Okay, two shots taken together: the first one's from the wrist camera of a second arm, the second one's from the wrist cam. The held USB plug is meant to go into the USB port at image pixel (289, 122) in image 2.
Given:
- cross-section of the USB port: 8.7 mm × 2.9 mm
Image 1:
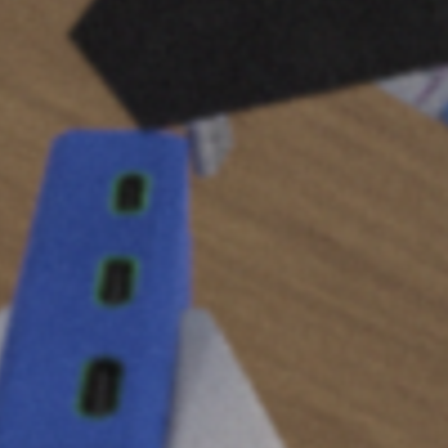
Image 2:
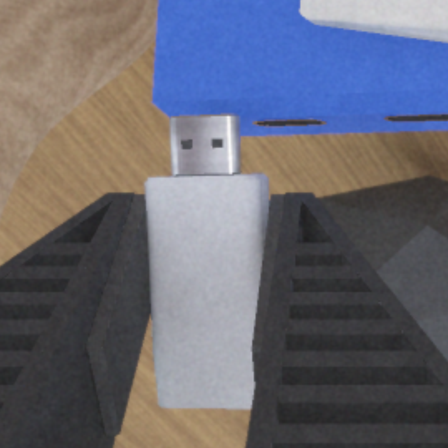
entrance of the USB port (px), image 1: (130, 193)
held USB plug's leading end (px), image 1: (213, 158)
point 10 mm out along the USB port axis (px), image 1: (127, 102)
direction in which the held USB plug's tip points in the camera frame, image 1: [0.18, 0.90, 0.39]
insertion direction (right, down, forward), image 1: [0.00, 0.92, 0.40]
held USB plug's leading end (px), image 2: (204, 115)
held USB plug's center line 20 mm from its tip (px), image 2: (211, 286)
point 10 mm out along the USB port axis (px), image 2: (284, 205)
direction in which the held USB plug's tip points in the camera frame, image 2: [-0.03, -1.00, -0.08]
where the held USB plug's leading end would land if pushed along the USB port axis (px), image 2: (204, 111)
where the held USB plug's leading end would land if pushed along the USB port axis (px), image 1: (213, 163)
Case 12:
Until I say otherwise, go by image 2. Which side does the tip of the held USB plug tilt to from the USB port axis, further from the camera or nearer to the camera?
nearer
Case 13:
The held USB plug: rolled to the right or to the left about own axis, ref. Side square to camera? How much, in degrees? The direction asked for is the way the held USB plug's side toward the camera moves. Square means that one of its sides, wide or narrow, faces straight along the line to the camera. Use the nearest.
17.7 degrees left
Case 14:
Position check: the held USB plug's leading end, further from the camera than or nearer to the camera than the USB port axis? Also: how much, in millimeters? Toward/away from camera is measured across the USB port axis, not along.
3.8 mm nearer
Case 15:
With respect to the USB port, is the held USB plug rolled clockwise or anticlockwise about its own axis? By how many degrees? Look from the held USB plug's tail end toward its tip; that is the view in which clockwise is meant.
13.4 degrees clockwise
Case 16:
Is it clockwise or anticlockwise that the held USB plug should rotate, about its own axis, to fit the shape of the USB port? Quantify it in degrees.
13.4 degrees anticlockwise
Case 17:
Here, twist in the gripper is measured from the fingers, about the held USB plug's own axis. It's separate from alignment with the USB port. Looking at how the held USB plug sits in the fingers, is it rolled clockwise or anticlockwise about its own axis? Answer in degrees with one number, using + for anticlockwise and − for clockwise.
9.2
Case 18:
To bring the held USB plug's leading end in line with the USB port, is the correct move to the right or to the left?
right
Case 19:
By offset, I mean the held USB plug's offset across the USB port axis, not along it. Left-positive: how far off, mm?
10.0 mm
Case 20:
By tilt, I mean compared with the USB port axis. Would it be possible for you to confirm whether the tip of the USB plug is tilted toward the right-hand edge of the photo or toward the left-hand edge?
It is tilted toward the left-hand edge.
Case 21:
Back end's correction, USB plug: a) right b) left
b
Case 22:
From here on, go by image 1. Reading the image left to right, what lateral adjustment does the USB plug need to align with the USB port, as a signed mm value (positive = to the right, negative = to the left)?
-8.6 mm
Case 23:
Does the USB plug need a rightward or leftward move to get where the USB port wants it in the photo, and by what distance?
Leftward, 8.6 mm
